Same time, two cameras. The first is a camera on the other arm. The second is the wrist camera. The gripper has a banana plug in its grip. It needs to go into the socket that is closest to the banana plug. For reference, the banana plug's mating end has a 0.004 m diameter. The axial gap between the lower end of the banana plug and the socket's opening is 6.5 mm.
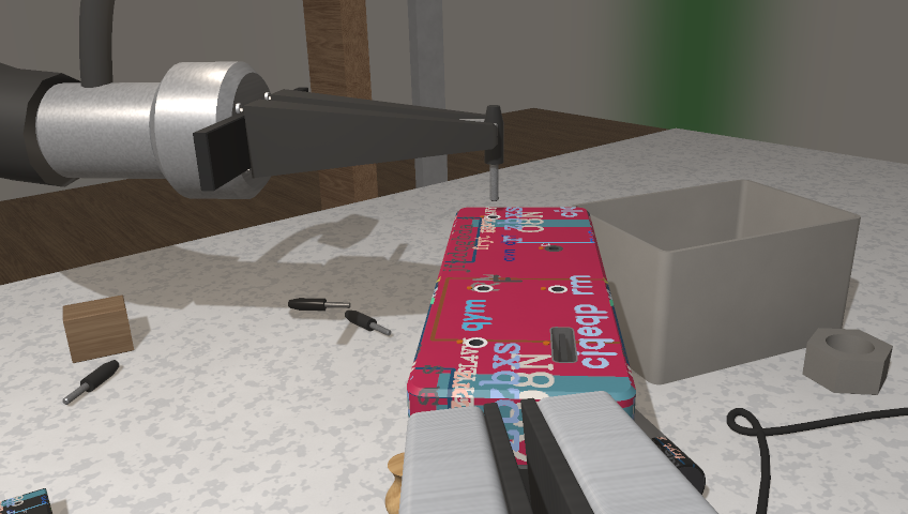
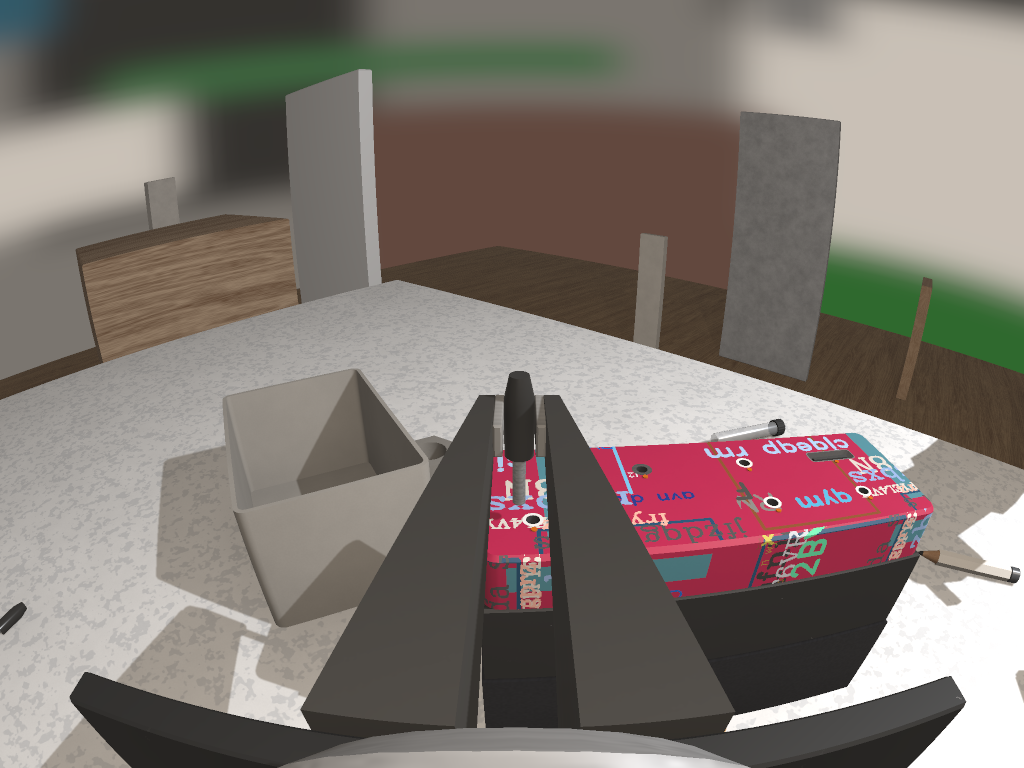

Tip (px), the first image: [494, 200]
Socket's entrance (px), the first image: [493, 217]
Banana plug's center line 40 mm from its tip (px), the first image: [493, 113]
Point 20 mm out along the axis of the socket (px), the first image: [492, 174]
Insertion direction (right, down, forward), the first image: [0.03, 0.93, 0.35]
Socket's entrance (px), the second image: [533, 519]
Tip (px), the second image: [519, 503]
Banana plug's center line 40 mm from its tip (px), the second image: [519, 386]
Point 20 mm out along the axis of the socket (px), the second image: [534, 467]
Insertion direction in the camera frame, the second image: [0.00, 0.91, 0.41]
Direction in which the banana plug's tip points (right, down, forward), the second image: [0.00, 0.91, 0.41]
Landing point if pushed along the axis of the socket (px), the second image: [518, 519]
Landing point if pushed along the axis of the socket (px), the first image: [494, 214]

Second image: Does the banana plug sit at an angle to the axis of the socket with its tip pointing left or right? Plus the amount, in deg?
0.0°
